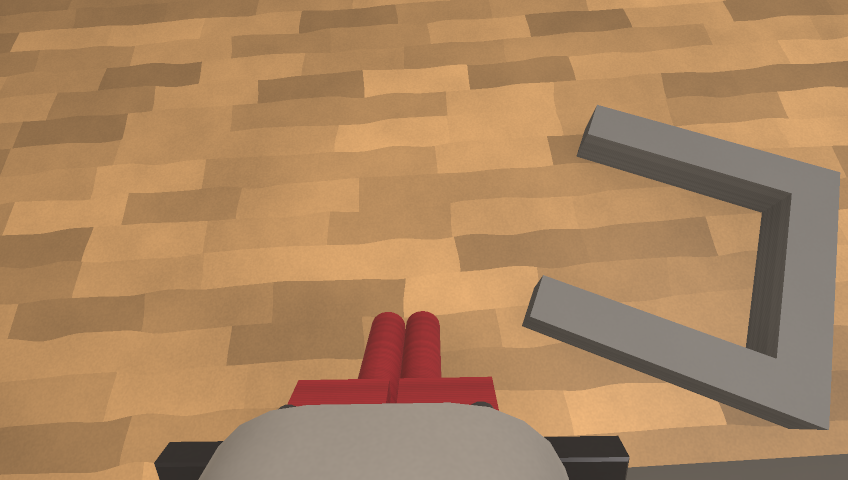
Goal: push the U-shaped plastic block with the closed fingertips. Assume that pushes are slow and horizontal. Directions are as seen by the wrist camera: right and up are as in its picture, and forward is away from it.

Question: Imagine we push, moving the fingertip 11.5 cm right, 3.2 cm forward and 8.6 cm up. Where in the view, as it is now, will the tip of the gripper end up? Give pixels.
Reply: [708, 102]

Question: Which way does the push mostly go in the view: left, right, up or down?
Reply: right

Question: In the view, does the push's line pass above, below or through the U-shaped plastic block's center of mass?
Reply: Above it

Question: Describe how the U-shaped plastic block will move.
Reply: It slides, and turns clockwise by about 55° (seen from above).
